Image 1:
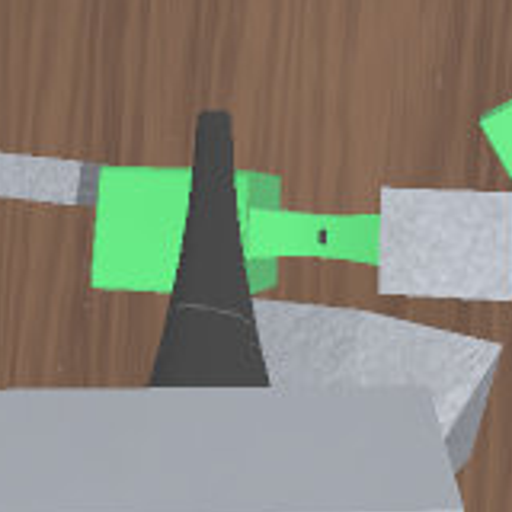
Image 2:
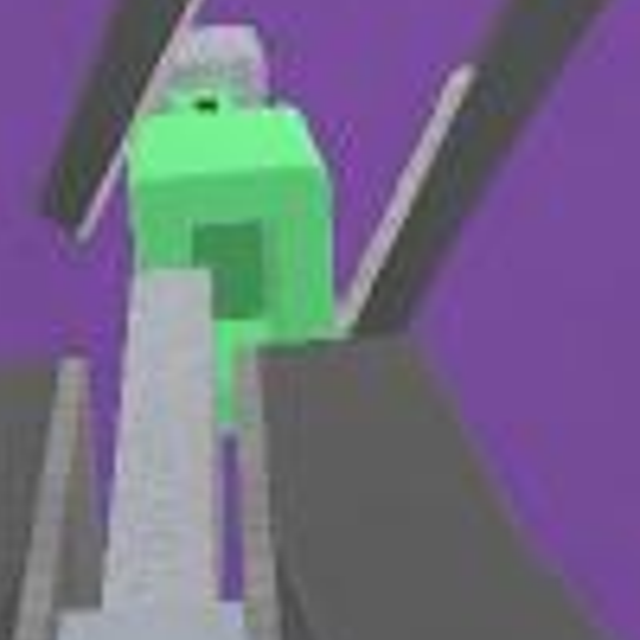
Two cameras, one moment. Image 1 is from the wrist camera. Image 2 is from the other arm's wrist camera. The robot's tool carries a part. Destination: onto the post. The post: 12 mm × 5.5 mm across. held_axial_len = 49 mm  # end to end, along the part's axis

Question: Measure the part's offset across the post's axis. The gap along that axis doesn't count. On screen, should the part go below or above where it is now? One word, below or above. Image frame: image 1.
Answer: above
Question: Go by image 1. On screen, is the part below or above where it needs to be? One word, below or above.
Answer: below
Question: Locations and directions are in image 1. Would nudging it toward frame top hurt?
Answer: No
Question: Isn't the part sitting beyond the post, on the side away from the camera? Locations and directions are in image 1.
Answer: No
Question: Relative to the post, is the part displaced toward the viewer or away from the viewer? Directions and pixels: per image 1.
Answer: Toward the viewer
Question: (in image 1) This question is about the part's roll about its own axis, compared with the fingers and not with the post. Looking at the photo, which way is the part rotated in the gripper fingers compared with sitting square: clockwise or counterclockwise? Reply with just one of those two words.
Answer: clockwise
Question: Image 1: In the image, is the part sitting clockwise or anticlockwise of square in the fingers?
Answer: clockwise
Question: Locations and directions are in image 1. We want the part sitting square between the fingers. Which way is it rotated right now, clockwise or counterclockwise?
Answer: Right now it's rotated clockwise, by 30.1°.
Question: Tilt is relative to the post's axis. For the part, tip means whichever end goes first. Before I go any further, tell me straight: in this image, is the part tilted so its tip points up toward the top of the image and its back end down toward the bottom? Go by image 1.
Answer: No
